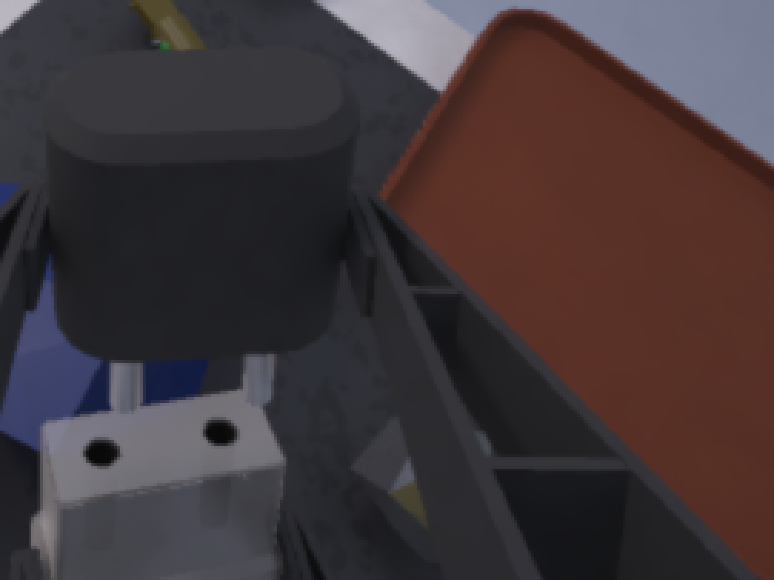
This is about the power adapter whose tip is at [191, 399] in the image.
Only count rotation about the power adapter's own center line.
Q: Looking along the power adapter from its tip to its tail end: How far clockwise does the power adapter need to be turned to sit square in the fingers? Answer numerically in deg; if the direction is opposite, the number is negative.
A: -5

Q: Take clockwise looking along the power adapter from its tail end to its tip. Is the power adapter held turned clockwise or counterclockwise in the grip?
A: counterclockwise

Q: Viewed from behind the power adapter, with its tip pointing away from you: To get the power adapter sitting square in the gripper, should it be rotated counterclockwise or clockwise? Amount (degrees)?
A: 5° clockwise

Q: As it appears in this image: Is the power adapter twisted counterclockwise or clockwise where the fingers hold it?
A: counterclockwise
